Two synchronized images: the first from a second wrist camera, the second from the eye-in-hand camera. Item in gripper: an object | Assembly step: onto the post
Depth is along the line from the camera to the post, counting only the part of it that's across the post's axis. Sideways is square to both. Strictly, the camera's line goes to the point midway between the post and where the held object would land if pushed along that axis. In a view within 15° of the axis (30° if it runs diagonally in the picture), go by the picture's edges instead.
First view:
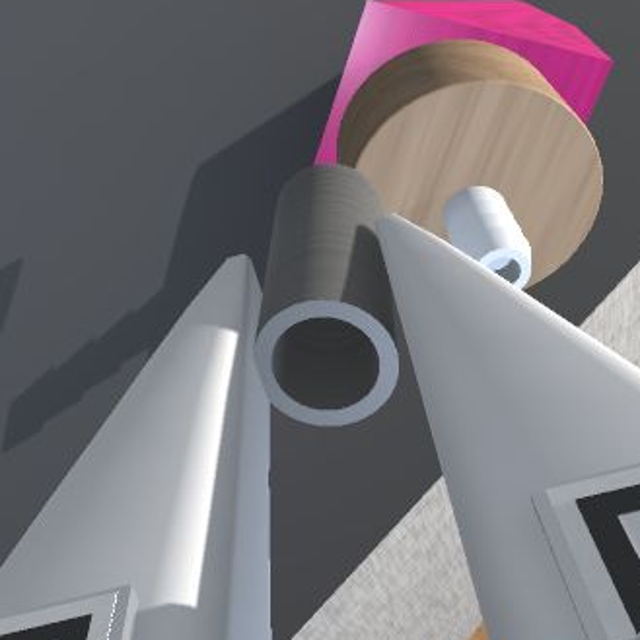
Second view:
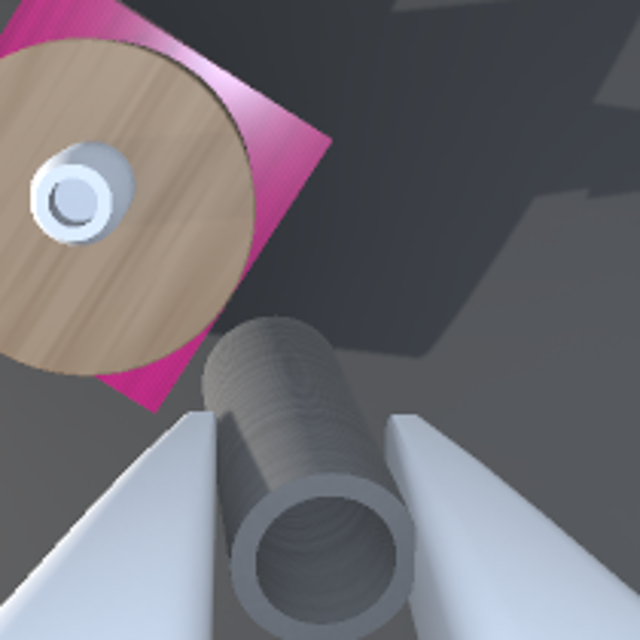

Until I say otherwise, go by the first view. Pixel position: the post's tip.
[502, 272]

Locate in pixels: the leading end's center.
[329, 211]

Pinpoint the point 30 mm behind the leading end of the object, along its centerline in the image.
[326, 317]

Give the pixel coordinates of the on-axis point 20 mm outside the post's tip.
[542, 353]

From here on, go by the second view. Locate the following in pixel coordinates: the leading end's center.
[271, 381]

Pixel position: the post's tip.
[73, 202]

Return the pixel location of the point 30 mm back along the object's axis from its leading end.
[309, 505]

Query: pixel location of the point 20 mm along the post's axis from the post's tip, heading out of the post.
[46, 227]

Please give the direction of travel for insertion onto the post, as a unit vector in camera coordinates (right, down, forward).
[0.02, -0.11, 0.99]

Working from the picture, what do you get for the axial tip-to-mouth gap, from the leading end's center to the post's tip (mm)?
2 mm

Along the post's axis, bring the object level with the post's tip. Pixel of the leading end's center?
[271, 376]

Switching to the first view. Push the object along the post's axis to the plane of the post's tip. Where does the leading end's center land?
[328, 205]

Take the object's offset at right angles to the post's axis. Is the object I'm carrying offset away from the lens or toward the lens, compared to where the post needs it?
It's offset toward the lens.

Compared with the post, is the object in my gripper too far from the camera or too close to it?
It's too close to the camera.

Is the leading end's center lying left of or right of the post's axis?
Left

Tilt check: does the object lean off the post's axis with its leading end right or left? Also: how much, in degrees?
Right, 5°

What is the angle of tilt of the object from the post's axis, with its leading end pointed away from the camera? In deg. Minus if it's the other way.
7

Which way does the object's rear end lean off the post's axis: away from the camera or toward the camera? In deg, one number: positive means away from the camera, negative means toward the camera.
-7

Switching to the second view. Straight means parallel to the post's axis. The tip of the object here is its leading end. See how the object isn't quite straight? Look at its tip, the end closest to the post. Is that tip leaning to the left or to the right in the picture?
Left

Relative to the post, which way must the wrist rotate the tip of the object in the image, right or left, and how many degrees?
Right, 5 degrees

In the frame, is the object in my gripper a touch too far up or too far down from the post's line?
down

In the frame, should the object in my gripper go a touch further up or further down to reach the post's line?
up
